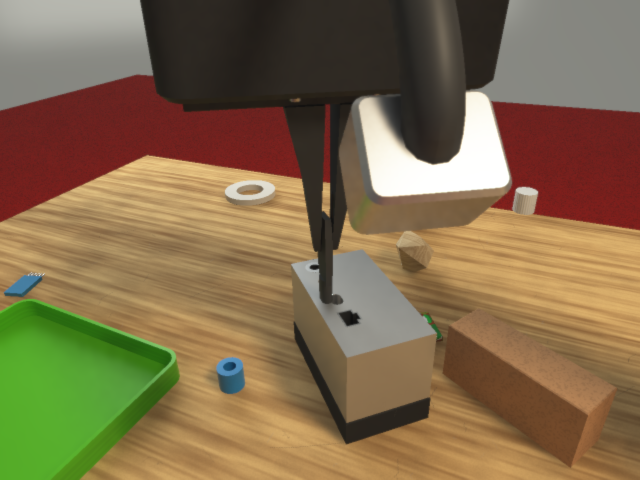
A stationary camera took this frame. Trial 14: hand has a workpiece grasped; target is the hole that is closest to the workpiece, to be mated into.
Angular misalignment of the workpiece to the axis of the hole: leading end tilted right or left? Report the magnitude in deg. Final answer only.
0°
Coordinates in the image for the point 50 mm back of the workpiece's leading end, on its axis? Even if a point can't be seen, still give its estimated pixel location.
[324, 221]
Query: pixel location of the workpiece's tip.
[326, 299]
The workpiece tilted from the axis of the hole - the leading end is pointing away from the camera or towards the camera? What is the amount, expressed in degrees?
0°
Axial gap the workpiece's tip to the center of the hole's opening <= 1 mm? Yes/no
yes
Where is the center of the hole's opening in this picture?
[336, 299]
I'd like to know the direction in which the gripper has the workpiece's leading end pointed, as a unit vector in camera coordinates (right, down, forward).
[0.02, 0.87, 0.48]
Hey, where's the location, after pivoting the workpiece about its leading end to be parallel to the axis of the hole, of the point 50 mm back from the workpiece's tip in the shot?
[324, 221]
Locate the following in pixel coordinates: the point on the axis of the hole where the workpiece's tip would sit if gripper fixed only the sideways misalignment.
[336, 298]
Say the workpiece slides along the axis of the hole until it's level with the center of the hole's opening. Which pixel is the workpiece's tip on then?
[326, 299]
